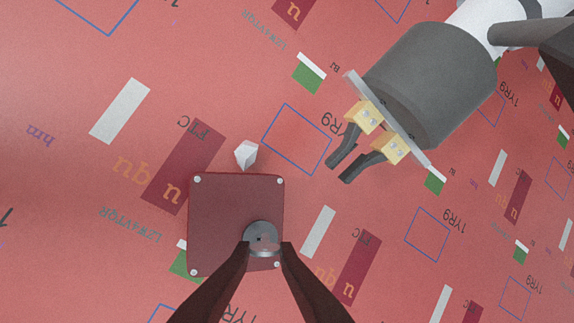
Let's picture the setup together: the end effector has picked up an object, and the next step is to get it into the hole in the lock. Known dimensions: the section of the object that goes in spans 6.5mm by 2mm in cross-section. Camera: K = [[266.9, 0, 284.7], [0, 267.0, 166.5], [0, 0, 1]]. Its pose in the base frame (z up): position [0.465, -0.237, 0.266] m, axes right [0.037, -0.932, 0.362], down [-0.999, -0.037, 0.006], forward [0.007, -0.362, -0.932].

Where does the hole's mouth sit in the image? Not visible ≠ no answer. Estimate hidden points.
(260, 239)

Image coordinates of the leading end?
(265, 233)

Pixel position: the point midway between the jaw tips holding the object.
(264, 248)

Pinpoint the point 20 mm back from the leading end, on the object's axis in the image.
(265, 240)

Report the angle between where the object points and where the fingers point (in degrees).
0

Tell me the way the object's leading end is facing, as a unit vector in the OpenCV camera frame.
[-0.07, -0.02, 1.00]

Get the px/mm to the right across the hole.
1.1

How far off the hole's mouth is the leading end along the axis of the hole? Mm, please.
11.2 mm

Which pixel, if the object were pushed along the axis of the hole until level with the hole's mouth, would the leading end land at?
(261, 230)

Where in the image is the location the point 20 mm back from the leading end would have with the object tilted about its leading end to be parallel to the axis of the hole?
(273, 239)

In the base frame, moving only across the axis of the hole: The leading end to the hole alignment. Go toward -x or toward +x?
-x

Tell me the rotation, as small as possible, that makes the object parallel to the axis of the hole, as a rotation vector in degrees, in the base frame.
[17, 2, 0]

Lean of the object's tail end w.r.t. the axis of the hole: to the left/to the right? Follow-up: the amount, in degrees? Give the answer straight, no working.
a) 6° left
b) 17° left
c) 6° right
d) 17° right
b

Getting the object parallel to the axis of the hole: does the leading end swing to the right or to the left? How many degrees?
17° left

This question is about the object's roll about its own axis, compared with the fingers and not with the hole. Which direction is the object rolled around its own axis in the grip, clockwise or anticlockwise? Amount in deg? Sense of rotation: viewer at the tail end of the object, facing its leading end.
Hard to tell from this view: probably between 8° clockwise and 25° anticlockwise. A closer look or another angle would help.

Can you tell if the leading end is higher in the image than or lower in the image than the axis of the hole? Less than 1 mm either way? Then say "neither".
higher

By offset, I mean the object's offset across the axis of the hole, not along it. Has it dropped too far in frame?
No

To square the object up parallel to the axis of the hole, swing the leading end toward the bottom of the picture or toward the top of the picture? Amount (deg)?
1° down

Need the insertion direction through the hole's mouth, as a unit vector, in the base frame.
[0.00, 0.00, -1.00]

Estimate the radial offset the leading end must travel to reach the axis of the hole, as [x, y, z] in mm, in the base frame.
[-7.5, 0.4, 0.0]

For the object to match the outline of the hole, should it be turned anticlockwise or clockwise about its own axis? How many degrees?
Can't tell exactly from this view: somewhere between 8° clockwise and 24° anticlockwise. A closer look or another angle would help.
